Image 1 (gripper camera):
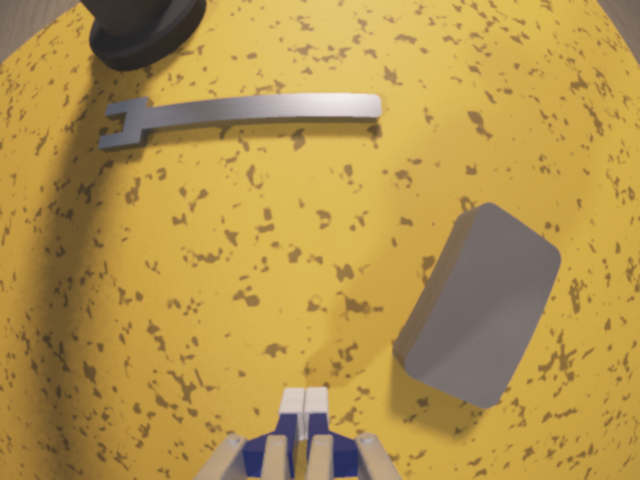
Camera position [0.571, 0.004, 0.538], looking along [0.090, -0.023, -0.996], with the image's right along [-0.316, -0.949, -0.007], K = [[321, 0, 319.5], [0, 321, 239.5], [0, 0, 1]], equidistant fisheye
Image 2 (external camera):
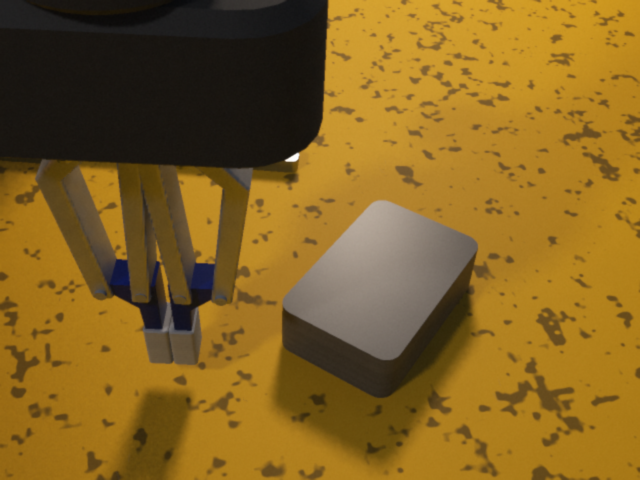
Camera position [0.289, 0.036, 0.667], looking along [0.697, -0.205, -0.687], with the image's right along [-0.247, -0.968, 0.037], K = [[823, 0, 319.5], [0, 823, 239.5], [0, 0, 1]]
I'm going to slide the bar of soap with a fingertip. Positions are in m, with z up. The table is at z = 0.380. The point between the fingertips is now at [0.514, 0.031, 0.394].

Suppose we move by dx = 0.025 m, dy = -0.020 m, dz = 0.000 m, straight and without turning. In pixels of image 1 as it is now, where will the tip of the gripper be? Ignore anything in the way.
[330, 341]

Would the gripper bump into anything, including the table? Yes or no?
No
